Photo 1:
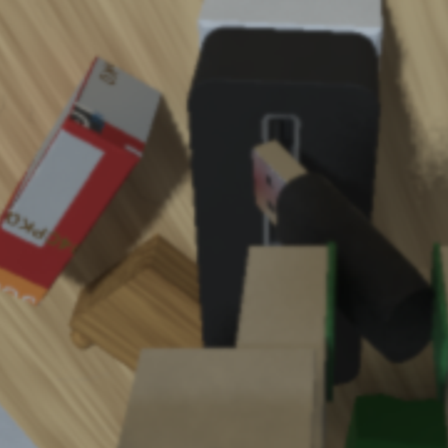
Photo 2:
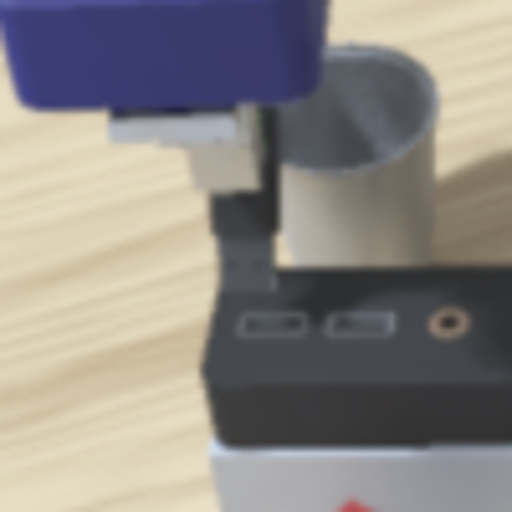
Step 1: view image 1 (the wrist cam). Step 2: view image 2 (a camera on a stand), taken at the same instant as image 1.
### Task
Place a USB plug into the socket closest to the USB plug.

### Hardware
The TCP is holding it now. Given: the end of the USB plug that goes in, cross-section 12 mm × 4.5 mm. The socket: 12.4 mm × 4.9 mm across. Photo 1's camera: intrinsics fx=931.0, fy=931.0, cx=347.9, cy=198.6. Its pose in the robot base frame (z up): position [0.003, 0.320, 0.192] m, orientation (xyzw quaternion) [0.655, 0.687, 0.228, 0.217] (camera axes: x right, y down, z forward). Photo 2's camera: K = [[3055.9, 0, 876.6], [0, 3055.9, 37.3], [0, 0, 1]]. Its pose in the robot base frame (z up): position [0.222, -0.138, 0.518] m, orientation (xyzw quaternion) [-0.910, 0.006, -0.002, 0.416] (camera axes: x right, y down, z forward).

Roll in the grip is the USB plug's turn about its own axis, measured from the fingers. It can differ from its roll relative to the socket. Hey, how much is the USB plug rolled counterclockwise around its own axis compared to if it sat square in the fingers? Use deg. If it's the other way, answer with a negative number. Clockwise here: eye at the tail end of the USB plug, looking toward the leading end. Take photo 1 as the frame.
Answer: -1
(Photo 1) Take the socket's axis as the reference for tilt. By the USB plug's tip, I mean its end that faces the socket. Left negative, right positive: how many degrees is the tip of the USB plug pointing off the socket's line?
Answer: -32°
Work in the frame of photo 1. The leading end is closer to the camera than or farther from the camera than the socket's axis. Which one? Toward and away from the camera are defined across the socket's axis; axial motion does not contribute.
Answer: closer
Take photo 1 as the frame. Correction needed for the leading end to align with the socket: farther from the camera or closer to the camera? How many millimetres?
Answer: farther, 2.9 mm
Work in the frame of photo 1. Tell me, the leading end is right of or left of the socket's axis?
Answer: left
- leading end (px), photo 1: (265, 172)
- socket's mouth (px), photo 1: (281, 146)
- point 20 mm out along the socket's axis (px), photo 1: (274, 213)
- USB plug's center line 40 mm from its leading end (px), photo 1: (399, 313)
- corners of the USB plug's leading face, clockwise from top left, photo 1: (251, 147), (275, 139), (278, 195), (255, 204)
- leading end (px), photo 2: (248, 289)
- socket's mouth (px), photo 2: (272, 324)
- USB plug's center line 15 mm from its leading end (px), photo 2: (245, 219)
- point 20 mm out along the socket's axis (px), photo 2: (259, 258)
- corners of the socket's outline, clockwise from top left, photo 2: (244, 316), (303, 316), (300, 333), (241, 333)
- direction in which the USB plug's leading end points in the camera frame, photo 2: [0.01, 0.99, 0.15]
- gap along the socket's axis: 12.6 mm
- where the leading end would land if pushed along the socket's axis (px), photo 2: (256, 331)
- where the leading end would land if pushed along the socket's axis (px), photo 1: (270, 132)
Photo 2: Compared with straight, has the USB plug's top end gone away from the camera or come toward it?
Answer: Away
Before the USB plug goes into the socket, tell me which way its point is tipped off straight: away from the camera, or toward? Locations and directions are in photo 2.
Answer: Toward
